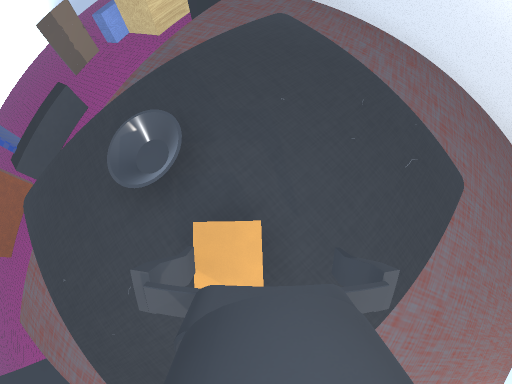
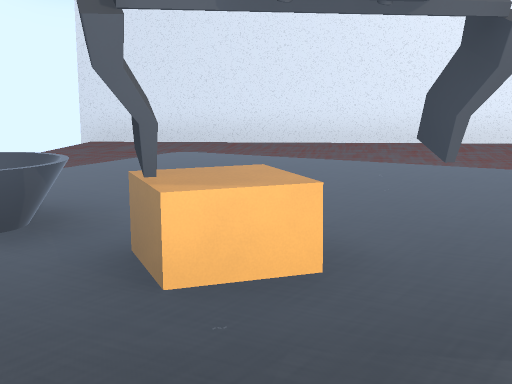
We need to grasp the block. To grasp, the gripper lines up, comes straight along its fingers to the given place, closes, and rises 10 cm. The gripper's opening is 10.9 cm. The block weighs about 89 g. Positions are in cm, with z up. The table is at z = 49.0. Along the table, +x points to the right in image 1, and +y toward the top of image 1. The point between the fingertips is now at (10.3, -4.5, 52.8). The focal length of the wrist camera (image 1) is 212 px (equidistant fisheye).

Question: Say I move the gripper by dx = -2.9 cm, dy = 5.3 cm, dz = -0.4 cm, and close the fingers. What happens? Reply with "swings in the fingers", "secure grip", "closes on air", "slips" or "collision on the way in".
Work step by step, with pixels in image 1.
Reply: Open fingertips: (166, 194) and (295, 197)
Their height above the table: 3.4 cm
Way in: clear.
Between the pads: nothing. They close 0.7 cm to the side of it.
Answer: closes on air
